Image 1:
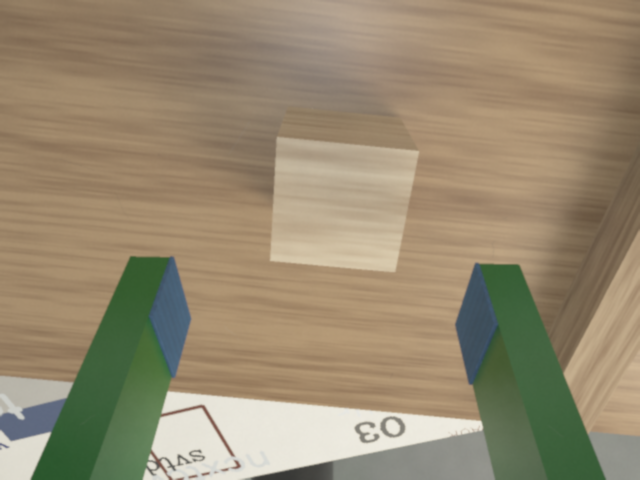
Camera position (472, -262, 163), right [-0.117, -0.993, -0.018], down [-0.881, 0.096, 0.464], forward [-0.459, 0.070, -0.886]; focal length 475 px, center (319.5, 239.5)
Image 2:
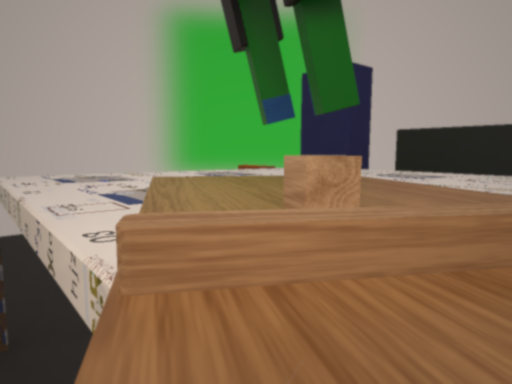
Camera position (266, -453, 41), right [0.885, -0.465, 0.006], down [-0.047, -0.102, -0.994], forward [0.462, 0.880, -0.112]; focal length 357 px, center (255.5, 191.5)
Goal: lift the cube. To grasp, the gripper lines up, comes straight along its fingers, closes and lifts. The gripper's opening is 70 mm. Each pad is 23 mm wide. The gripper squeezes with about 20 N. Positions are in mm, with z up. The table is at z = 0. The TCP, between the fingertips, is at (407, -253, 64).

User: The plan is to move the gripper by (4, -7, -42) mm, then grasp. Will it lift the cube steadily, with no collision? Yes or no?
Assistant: Yes

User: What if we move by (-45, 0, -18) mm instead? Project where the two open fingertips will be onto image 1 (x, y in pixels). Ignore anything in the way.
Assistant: (232, 372) and (446, 377)

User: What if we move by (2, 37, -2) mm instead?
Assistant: (46, 292) and (317, 298)
